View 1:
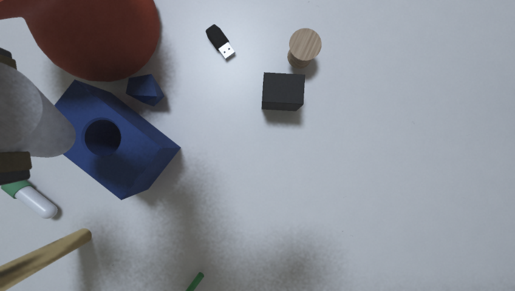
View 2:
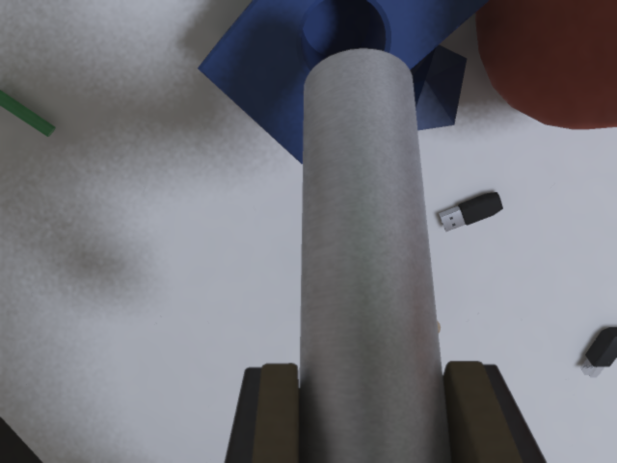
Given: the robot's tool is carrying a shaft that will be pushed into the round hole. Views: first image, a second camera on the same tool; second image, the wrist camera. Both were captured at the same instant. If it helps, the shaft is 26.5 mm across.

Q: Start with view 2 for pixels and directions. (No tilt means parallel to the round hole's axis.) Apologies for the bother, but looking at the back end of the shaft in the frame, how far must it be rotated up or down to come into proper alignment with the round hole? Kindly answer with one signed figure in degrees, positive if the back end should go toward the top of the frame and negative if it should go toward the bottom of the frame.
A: +32°
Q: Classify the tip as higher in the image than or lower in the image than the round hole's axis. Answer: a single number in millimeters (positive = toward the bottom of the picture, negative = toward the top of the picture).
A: 0
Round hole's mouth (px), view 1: [101, 137]
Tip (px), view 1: [47, 135]
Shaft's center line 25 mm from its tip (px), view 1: [37, 130]
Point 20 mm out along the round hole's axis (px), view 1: [83, 136]
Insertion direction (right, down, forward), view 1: [0.00, 0.00, 1.00]
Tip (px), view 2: [357, 90]
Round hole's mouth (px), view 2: [343, 44]
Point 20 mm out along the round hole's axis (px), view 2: [348, 59]
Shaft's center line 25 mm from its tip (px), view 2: [361, 181]
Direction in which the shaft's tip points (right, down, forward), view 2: [0.01, -0.94, 0.35]
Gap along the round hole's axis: 48 mm
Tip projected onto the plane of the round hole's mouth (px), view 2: [343, 44]
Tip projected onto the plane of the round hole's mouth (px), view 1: [101, 137]
